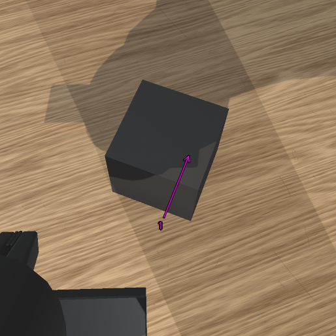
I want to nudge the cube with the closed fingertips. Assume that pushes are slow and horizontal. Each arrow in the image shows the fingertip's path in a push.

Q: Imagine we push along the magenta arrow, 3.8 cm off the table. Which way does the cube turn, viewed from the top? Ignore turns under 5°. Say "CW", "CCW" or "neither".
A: CCW

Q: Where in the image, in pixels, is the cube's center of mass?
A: [167, 152]

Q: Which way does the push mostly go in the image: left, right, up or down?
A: up

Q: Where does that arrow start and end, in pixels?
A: From [163, 217] to [188, 156]
